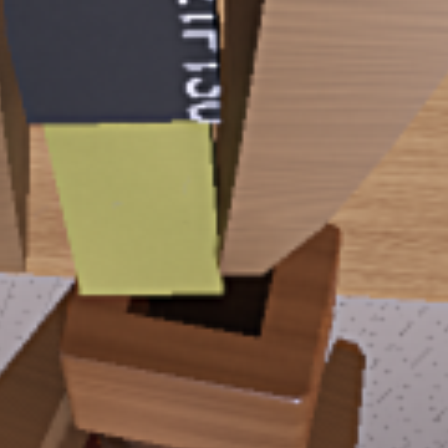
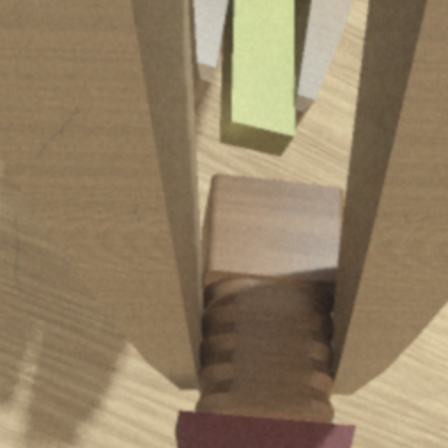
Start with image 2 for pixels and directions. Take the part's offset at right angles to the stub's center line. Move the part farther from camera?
No
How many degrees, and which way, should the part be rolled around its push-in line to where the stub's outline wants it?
12° clockwise.
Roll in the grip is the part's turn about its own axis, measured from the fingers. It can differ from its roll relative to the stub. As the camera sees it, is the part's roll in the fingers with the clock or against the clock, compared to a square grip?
with the clock
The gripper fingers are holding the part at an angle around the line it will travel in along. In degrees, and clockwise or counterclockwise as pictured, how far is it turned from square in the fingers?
8 degrees, clockwise
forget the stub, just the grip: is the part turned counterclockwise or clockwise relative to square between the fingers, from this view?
clockwise
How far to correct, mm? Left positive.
2.8 mm
